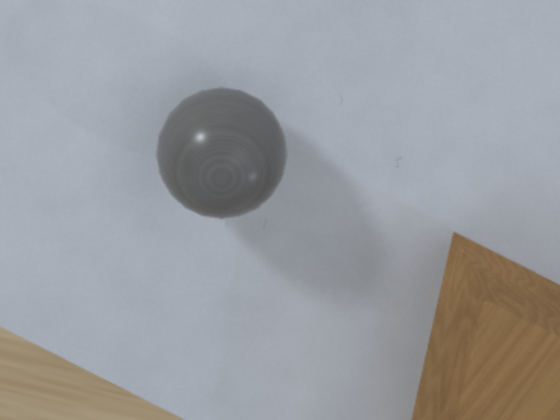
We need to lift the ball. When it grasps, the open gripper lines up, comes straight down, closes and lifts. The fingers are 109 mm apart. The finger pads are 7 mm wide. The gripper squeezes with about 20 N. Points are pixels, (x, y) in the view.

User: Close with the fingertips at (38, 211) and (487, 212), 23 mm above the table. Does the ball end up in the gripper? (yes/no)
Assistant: no
